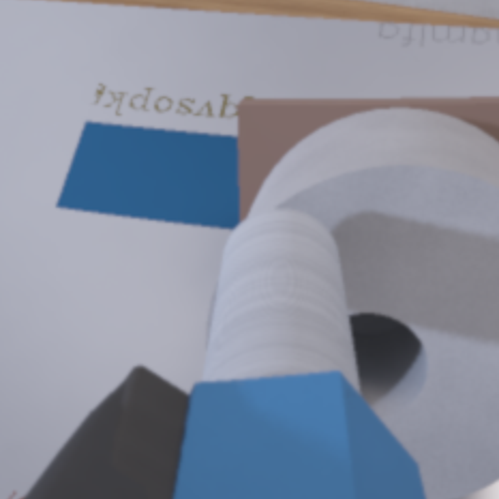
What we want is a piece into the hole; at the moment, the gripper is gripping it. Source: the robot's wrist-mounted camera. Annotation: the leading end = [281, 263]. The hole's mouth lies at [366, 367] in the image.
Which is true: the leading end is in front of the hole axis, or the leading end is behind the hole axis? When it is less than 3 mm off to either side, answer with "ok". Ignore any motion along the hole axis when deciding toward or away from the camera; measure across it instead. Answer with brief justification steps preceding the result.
Leading end at [281, 263], hole at [366, 367]
Gap along the axis ≈ 11.1 mm
Pushed straight in, it lands at [287, 243]
Its miss has a component of 111.8 px toward the viewer
Scale that way ≈ 4.51 px/mm
Offset = 111.8 / 4.51 = 24.8 mm
So: in front
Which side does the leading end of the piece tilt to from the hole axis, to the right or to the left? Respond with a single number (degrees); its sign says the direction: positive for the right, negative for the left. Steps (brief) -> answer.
Leading end at [281, 263]
50 mm back along its center line: [280, 391]
If it were straight, that would be at [242, 386]
The difference has a component of 38.4 px to the right
At about 7.29 px/mm, that's 38.4 / 7.29 = 5.3 mm
Its tail end leans asin(5.3 / 50) = 6° that way, so its leading end points to the left
So: -6
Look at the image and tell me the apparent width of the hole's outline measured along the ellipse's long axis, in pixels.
123
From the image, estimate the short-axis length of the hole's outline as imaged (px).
107
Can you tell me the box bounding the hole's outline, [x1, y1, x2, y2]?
[305, 313, 427, 419]
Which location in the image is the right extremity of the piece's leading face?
[338, 269]
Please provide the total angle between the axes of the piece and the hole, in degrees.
6
